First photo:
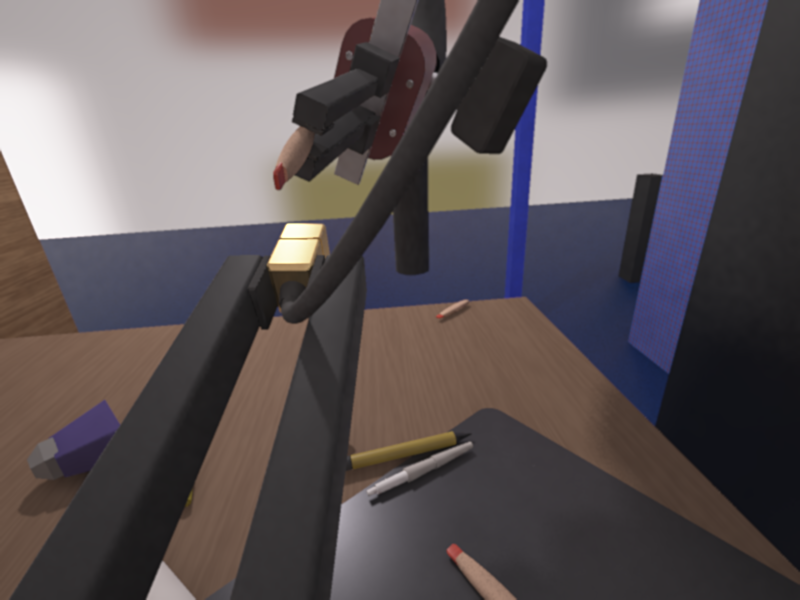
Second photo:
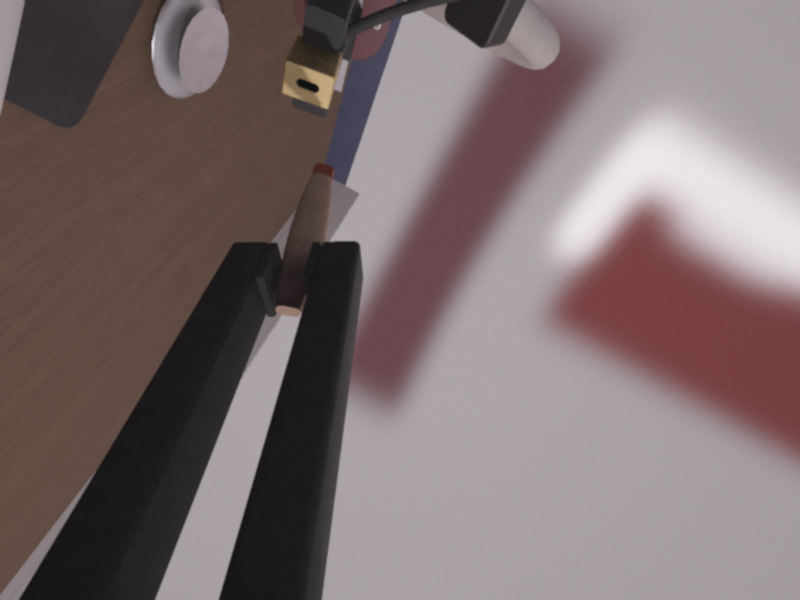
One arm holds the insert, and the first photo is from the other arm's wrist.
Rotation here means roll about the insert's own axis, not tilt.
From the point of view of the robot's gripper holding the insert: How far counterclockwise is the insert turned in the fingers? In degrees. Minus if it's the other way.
-18.6
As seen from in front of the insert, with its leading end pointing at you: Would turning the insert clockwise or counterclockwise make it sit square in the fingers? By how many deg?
clockwise, 18.6°
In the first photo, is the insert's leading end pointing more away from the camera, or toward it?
toward
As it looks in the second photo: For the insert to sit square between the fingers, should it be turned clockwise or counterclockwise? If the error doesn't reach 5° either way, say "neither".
counterclockwise
